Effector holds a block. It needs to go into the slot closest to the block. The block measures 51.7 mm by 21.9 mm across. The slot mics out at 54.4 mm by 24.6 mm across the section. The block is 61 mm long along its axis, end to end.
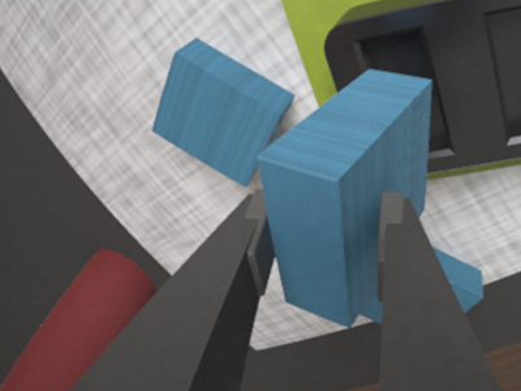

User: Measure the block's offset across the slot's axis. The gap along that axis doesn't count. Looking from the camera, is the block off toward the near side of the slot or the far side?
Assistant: Far side
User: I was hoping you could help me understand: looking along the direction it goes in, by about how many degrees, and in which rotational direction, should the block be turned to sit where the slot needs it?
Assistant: 16° counterclockwise
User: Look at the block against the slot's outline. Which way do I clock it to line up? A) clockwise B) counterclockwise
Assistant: B
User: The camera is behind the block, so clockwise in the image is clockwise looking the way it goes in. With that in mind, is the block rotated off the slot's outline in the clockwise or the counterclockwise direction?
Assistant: It's rotated off in the clockwise direction.
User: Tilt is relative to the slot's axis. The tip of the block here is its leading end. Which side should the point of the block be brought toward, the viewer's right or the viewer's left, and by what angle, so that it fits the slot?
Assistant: The viewer's left, 17°
